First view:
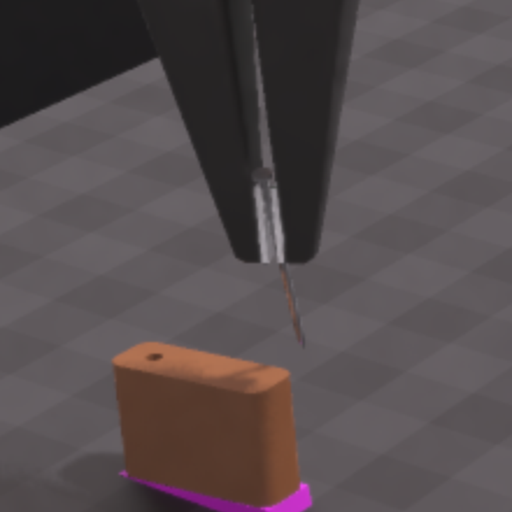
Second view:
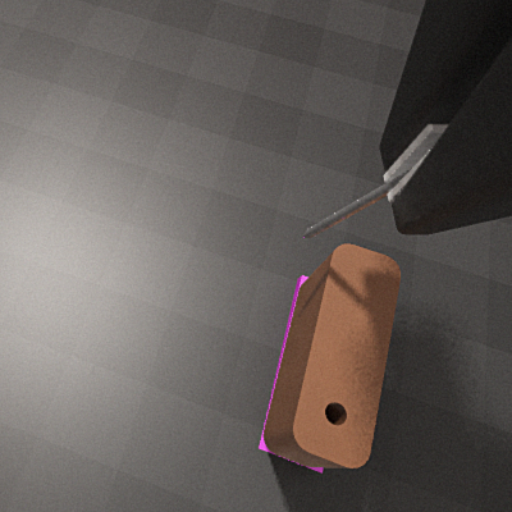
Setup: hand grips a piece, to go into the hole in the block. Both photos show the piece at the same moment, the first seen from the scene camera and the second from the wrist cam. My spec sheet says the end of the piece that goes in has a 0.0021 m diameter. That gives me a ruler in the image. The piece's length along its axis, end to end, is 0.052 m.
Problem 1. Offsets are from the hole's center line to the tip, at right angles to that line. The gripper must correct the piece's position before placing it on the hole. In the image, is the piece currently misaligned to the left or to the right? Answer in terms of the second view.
To the left

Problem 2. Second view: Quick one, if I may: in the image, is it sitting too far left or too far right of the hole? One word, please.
left

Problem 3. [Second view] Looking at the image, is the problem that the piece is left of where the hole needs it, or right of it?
It's left of it.

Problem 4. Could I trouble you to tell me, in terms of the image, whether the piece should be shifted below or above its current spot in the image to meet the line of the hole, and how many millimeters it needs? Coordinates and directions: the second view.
Below, 37.1 mm

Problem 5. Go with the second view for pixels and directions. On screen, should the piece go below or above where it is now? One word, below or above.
below

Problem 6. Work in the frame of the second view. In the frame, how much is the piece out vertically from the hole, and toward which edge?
37.1 mm, toward the top edge

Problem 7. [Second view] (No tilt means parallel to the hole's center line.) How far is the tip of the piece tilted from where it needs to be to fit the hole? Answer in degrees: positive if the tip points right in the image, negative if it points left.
-17.8°

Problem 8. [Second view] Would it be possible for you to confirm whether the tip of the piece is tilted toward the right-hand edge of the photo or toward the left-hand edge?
It is tilted toward the left-hand edge.

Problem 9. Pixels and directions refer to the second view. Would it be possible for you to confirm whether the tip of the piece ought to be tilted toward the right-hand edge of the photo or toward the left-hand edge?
It ought to be tilted toward the right-hand edge.
